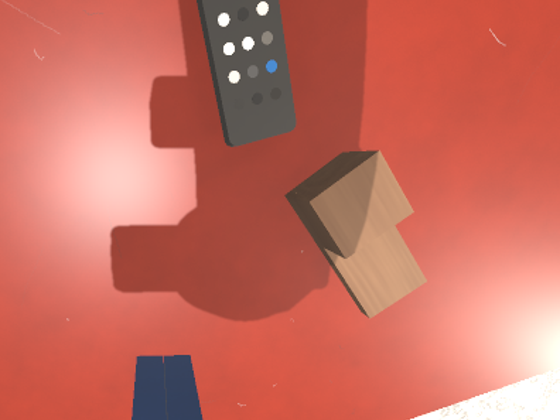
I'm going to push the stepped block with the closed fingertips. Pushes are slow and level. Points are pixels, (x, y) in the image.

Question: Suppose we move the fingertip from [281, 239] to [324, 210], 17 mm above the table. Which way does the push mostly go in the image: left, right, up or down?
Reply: right

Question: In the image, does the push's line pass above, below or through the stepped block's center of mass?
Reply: Above it

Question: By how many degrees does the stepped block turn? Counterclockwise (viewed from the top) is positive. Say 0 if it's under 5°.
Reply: -20
